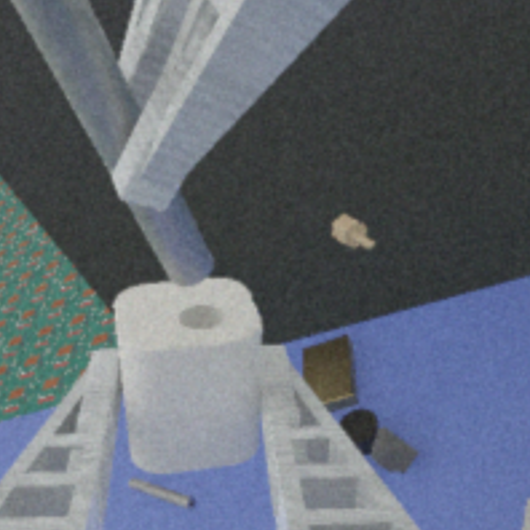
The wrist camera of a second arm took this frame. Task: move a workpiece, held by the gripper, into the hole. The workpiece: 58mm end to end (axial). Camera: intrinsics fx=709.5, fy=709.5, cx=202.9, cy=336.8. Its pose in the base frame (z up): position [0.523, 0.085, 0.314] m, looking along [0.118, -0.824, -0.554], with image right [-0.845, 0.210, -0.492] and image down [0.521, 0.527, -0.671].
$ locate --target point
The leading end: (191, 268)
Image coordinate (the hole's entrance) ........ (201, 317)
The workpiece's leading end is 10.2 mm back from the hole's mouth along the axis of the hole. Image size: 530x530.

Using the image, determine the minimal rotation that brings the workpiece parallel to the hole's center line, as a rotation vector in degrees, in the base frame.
[13, -22, 7]

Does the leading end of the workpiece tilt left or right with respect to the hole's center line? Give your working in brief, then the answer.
Leading end at (191, 268)
30 mm back along its center line: (120, 133)
If it were straight, that would be at (184, 91)
The difference has a component of 63.4 px left
At about 6.83 px/mm, that's 63.4 / 6.83 = 9.3 mm
Its rear end leans asin(9.3 / 30) = 18° that way, so its leading end points right
So: Right

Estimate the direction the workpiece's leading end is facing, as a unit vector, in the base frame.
[0.11, -0.26, -0.96]

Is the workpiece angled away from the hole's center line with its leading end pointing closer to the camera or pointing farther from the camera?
Farther
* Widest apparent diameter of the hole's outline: 47 px
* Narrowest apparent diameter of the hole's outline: 24 px
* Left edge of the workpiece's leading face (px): (169, 274)
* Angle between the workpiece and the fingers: 50 degrees
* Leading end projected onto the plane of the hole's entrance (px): (193, 318)
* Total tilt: 26 degrees
